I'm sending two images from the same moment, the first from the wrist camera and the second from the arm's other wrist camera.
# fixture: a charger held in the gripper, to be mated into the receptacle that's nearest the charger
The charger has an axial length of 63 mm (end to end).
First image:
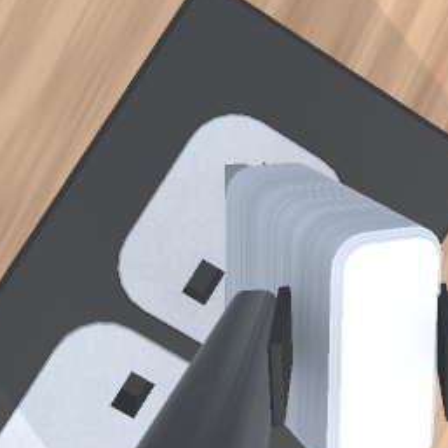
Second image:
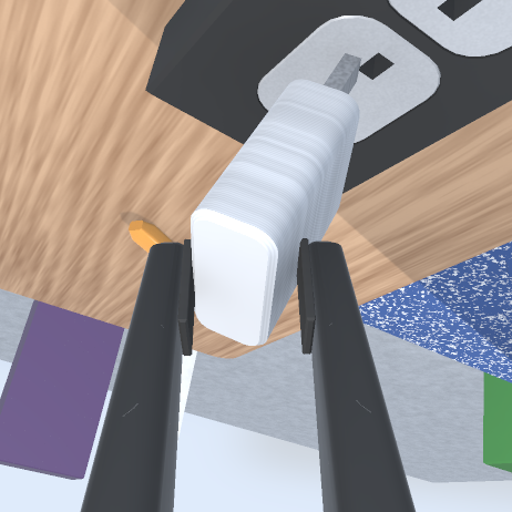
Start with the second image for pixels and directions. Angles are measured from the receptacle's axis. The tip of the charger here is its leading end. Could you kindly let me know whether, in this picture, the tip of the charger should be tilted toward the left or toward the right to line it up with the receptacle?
The tip should be tilted toward the left.
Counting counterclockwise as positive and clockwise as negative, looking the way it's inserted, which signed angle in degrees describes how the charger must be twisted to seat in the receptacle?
-34.7°
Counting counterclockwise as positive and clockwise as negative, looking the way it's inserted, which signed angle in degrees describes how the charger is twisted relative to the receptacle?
34.7°
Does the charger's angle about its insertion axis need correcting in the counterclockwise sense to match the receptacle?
No.
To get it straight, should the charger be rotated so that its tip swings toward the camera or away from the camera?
Toward the camera
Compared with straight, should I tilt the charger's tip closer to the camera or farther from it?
Closer to the camera.
